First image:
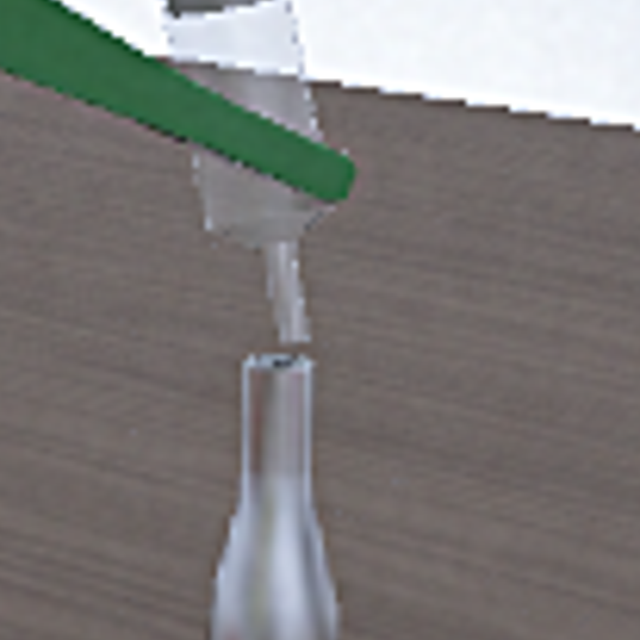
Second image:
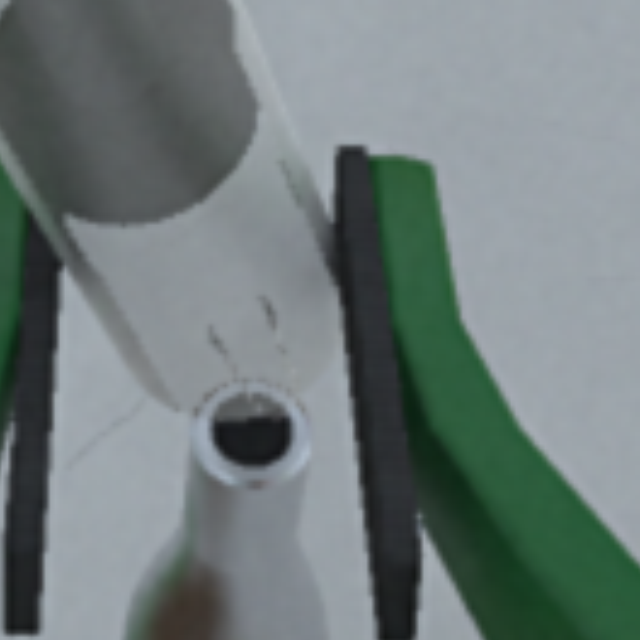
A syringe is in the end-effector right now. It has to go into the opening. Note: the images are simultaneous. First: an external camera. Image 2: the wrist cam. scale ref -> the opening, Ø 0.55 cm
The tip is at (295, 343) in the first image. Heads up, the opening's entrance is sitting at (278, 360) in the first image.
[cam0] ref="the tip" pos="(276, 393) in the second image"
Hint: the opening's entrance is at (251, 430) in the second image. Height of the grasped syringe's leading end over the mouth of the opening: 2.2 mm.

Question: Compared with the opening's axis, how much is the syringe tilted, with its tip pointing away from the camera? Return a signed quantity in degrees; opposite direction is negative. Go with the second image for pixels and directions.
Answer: +10
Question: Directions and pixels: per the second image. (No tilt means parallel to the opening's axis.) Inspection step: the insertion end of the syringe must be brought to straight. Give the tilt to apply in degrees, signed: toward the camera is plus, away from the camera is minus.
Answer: 10°
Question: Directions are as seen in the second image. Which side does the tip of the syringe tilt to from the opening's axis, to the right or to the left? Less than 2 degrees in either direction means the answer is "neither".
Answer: Right
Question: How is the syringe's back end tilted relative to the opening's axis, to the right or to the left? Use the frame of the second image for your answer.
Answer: Left
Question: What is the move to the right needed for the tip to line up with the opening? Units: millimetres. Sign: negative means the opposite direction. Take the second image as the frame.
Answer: -1.2
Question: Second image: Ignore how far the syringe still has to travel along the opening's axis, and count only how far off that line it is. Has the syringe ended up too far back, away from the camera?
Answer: Yes
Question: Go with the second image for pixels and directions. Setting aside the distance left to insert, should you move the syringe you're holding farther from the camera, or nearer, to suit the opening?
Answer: Nearer
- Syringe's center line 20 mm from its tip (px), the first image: (260, 171)
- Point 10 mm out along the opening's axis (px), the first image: (280, 274)
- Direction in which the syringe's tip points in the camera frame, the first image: [0.19, 0.97, -0.13]
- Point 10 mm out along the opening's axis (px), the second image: (261, 349)
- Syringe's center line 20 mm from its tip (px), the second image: (212, 265)
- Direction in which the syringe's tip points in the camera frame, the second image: [0.24, 0.53, 0.82]
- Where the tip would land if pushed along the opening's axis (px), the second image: (273, 411)
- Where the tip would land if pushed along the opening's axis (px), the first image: (295, 362)
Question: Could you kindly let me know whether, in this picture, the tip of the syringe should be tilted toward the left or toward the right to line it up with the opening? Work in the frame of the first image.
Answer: The tip should be tilted toward the left.
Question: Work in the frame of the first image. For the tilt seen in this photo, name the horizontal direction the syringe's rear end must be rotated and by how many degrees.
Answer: Right, 13°
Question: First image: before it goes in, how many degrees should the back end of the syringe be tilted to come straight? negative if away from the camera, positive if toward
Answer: +11°
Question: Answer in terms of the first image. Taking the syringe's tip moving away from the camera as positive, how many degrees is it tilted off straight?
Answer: -11°
